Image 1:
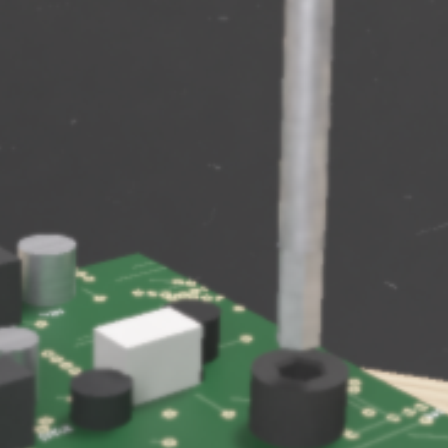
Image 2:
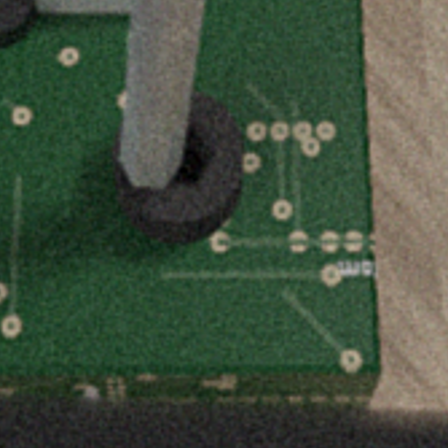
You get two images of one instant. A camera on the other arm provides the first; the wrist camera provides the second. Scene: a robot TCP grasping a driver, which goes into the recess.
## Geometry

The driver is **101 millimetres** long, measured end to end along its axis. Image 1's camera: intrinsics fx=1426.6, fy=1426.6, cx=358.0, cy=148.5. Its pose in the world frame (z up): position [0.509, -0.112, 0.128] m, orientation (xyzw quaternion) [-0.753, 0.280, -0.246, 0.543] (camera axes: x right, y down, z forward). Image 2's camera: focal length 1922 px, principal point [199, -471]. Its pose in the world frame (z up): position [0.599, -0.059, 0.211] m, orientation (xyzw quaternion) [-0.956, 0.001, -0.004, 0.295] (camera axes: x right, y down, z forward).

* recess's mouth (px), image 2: [178, 153]
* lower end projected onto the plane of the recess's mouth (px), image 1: [296, 380]
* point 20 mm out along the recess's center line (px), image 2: [178, 64]
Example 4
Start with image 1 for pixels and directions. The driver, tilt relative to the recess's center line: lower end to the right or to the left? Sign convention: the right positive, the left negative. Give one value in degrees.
1
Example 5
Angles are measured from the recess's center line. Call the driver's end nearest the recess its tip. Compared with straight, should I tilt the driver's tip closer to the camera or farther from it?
Farther from the camera.
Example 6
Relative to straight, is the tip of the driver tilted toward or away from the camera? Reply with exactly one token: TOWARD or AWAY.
TOWARD
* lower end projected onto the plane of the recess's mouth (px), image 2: [151, 177]
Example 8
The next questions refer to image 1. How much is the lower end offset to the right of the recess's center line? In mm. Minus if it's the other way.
-0.4
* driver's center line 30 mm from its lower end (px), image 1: [308, 42]
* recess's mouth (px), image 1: [300, 368]
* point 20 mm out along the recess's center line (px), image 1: [311, 181]
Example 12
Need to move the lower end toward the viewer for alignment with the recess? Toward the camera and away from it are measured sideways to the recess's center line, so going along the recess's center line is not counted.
no
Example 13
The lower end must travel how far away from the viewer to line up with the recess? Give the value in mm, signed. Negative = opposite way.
2.7
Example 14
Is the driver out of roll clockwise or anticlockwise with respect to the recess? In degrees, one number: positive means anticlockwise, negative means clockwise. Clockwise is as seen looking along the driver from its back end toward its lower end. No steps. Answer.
-2
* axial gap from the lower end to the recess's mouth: 3.8 mm
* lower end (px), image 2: [150, 162]
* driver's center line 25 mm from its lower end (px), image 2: [167, 6]
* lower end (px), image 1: [298, 345]
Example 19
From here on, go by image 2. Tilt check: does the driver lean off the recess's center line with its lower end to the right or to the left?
left
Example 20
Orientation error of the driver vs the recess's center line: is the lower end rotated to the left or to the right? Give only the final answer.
left
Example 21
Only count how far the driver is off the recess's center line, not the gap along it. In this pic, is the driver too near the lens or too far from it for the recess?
Too near
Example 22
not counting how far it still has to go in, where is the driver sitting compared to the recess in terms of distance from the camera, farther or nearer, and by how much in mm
nearer, 1.6 mm
